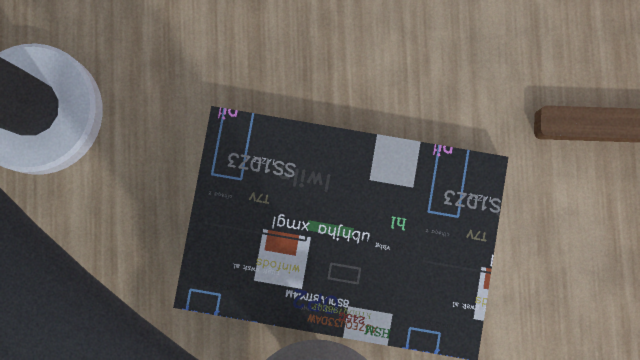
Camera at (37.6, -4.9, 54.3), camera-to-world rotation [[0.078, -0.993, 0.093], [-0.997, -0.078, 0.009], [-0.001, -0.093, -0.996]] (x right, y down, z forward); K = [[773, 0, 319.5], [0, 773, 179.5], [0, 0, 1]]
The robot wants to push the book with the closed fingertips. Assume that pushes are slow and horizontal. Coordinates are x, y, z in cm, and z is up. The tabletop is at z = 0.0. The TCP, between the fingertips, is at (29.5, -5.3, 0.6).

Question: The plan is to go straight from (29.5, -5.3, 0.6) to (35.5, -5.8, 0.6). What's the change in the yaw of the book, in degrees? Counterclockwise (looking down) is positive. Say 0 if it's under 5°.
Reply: 0
